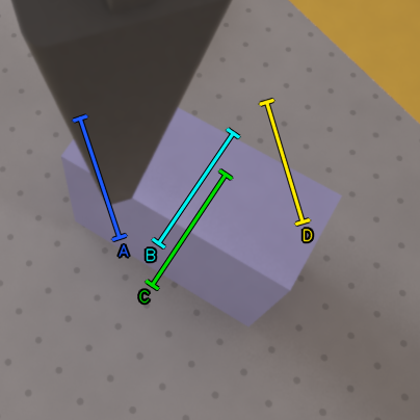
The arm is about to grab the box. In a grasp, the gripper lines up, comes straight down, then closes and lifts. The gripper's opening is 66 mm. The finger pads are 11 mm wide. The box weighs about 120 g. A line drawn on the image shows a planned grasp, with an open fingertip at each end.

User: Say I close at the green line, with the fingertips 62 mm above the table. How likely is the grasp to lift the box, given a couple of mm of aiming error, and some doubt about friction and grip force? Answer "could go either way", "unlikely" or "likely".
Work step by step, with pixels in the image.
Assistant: Open fingertips: (152, 285) and (225, 174)
Way in: a finger hits the box at (225, 145).
Answer: unlikely
